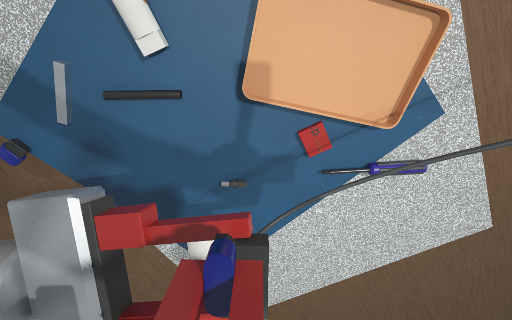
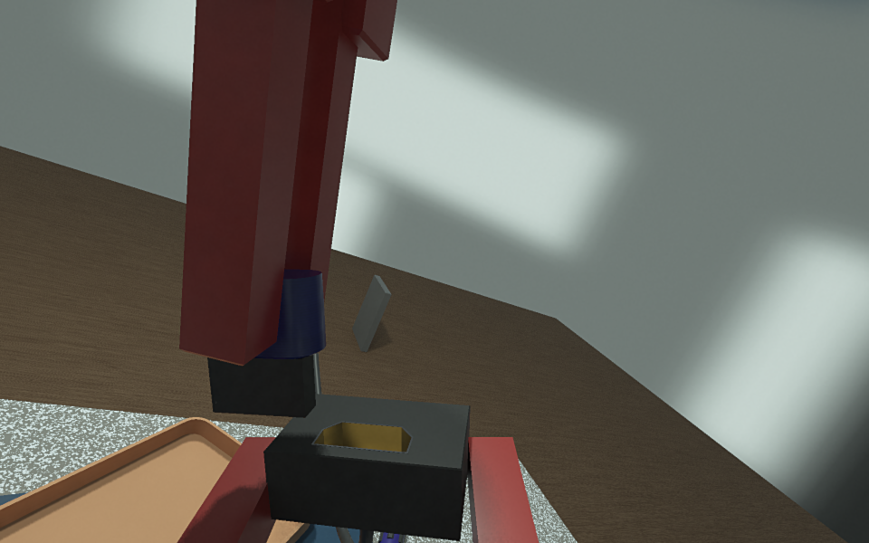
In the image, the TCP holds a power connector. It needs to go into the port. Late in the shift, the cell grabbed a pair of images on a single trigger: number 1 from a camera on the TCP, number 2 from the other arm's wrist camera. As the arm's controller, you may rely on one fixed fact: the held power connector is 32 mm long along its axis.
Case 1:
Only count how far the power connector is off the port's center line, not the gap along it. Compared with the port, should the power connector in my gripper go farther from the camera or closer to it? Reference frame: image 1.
It should go farther from the camera.
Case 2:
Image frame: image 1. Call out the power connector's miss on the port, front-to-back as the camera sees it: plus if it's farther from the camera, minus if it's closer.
-20.3 mm
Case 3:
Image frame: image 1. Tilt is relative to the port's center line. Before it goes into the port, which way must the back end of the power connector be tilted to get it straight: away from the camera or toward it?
The back end must be tilted 2° away from the camera.
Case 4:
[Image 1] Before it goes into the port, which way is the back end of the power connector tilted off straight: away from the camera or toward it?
The back end is tilted 2° toward the camera.
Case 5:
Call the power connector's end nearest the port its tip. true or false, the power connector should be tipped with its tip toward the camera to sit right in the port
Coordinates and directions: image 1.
true
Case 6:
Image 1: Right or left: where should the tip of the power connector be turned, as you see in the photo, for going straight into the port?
right
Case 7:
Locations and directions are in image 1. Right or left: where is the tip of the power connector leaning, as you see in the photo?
left
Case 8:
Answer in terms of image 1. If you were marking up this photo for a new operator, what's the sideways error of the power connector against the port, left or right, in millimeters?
Left, 9.4 mm
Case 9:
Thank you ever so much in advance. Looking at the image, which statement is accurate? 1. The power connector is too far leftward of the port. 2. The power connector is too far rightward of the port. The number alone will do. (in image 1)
1
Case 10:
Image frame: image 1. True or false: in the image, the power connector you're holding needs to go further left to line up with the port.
False
